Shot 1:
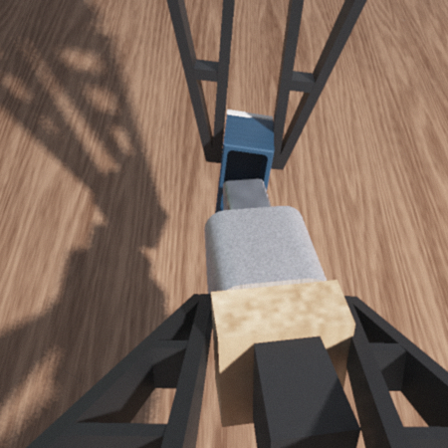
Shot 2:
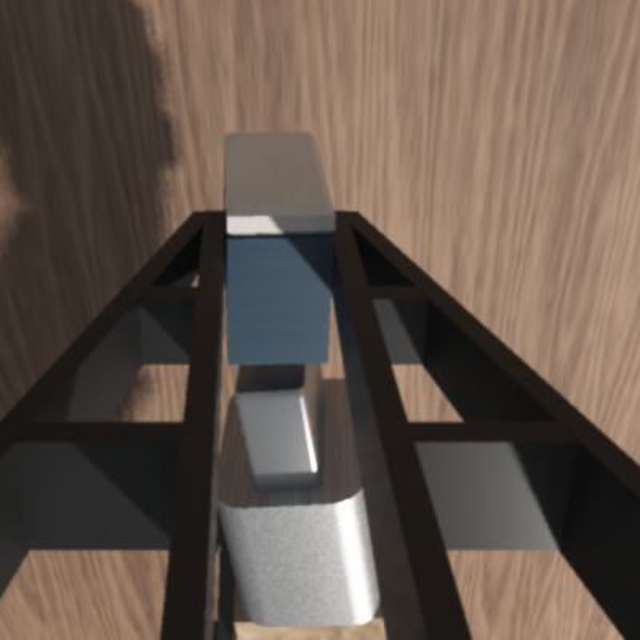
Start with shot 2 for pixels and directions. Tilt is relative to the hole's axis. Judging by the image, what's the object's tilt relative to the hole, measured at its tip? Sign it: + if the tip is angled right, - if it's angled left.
-9.8°
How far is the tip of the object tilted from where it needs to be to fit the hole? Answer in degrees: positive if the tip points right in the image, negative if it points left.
-9.8°
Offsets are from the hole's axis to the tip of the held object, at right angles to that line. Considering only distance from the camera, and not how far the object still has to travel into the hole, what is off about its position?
It is too far from the camera
